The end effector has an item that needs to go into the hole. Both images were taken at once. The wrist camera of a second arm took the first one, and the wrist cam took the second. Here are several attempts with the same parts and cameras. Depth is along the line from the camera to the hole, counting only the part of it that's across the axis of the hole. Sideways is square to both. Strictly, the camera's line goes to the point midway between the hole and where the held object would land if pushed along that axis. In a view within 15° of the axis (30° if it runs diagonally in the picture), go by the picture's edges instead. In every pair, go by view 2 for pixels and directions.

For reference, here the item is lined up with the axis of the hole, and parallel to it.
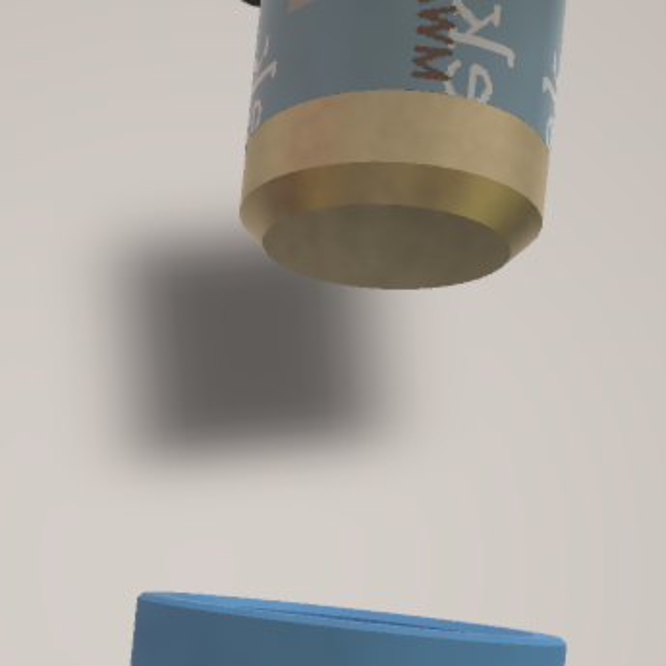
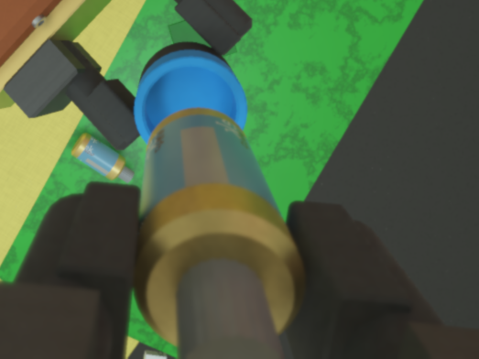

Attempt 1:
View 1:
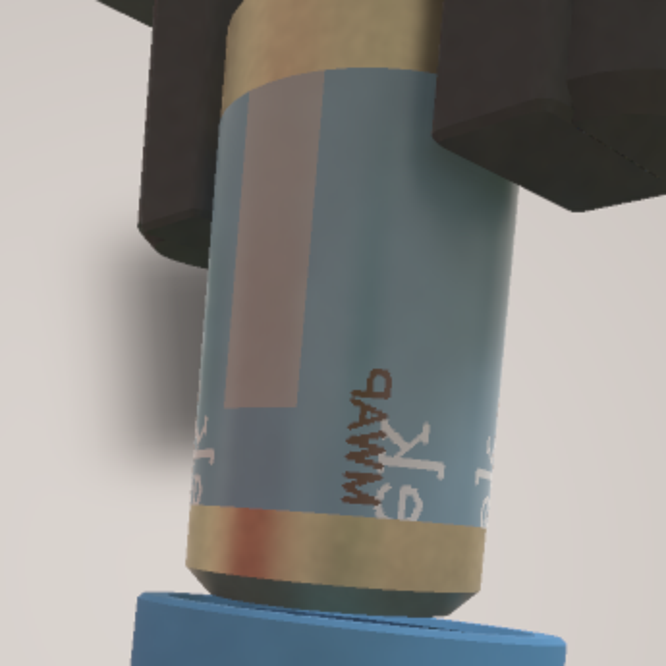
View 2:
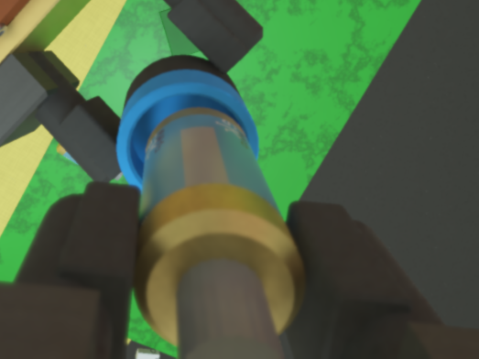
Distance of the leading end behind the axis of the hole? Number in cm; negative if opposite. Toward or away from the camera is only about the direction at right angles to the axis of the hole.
0.06
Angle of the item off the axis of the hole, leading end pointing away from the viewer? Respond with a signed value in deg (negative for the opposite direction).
3
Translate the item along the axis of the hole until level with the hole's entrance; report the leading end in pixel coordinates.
(196, 151)

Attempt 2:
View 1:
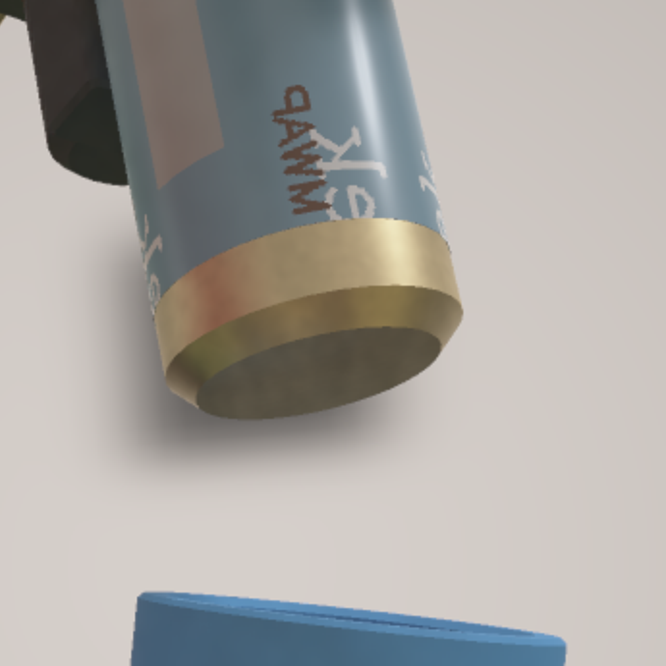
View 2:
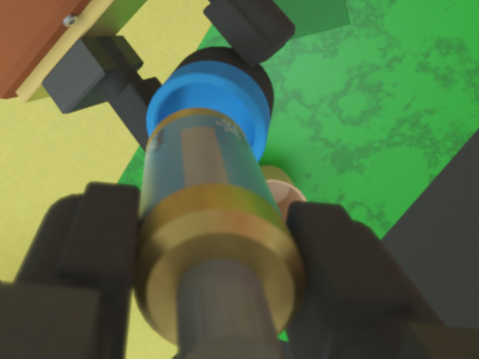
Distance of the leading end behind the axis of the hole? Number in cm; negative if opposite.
-0.42
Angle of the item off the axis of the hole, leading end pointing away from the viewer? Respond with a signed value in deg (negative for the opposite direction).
12
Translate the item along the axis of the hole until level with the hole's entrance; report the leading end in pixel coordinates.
(212, 119)

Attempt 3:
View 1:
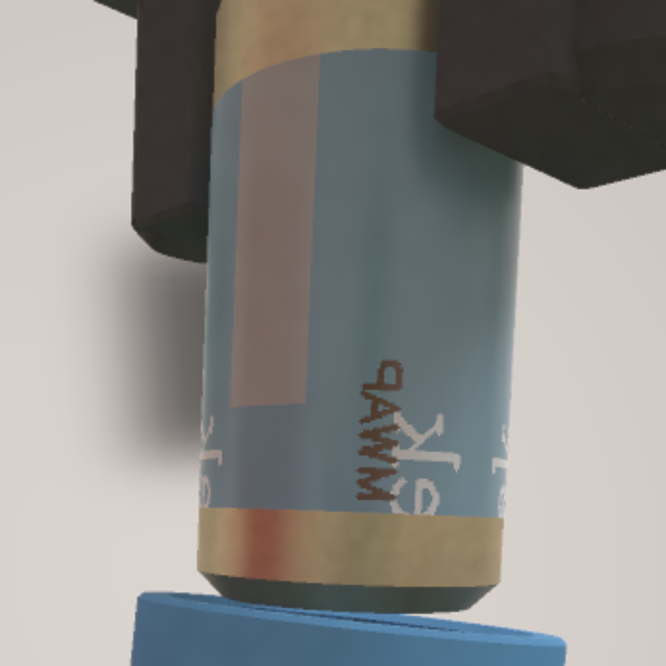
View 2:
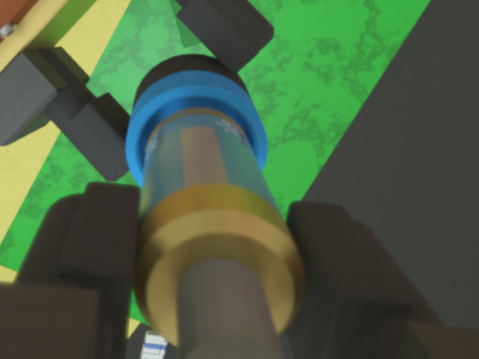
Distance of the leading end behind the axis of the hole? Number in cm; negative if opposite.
-0.03
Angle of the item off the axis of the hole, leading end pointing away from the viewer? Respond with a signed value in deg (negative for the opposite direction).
5
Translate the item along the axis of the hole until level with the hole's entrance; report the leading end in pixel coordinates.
(196, 150)

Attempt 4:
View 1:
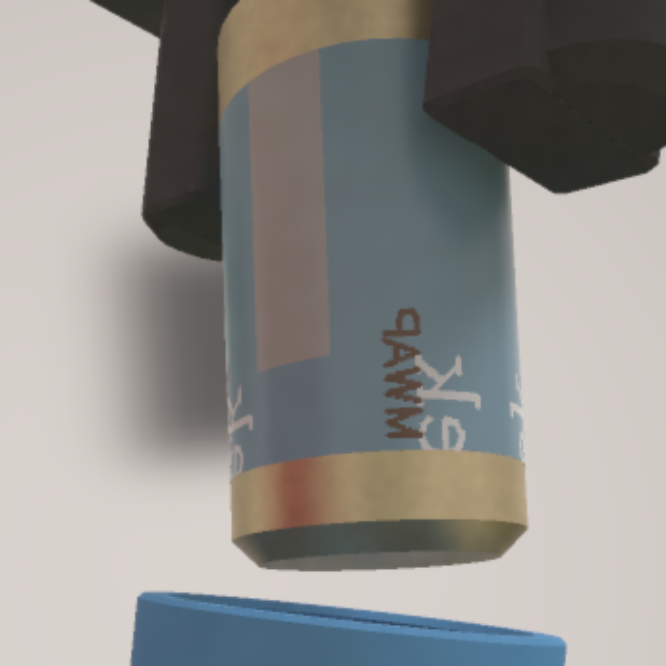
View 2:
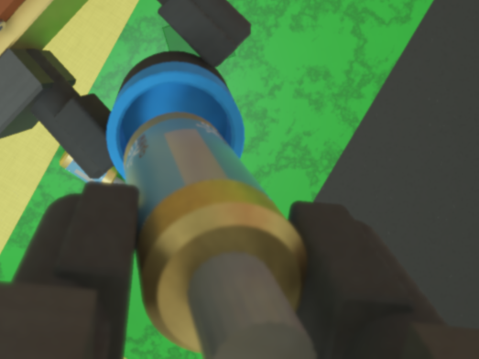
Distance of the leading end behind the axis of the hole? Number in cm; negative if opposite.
0.29
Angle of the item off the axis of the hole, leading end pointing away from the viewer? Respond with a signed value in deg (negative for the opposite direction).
2
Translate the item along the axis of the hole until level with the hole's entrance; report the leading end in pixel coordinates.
(173, 150)

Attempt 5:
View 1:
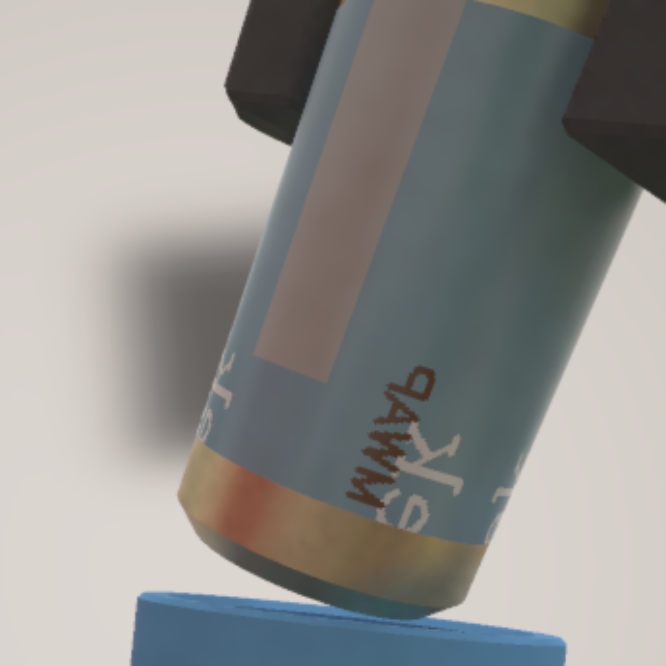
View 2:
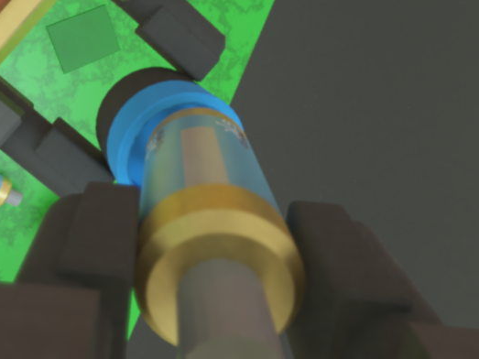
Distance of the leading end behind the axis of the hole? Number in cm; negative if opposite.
-0.12
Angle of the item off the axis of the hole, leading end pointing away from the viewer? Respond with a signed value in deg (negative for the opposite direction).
14
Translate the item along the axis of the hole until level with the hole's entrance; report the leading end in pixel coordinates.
(190, 146)
